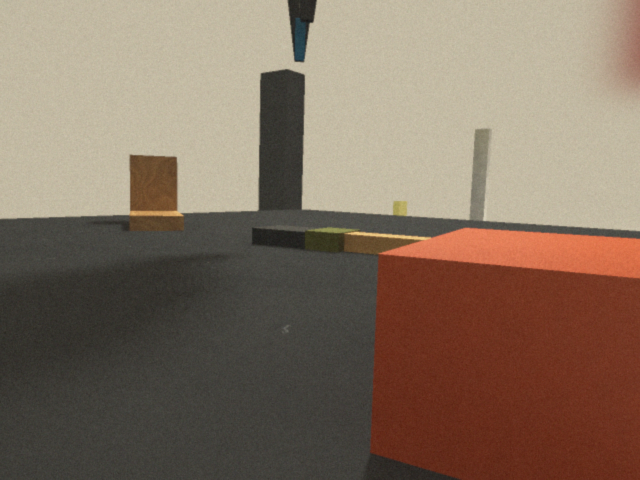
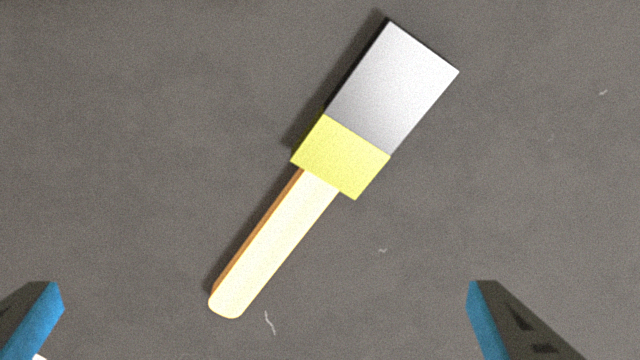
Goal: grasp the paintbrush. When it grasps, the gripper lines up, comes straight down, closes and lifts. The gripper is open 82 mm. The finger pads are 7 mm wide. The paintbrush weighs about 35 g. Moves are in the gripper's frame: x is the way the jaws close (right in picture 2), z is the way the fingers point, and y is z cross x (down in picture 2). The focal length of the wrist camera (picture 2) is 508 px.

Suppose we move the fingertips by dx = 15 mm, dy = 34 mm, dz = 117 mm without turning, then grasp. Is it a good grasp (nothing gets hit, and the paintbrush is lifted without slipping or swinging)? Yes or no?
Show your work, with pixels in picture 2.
Open fingertips: [231, 177] and [418, 177]
Their height above the table: 15 mm
Way in: clear.
Between the pads: nothing. They close 2 mm short of it.
Answer: No

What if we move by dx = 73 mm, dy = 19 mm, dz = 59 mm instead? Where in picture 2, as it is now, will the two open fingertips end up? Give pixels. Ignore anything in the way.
[381, 219] and [633, 219]

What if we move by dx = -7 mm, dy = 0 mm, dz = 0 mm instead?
[27, 295] and [433, 294]
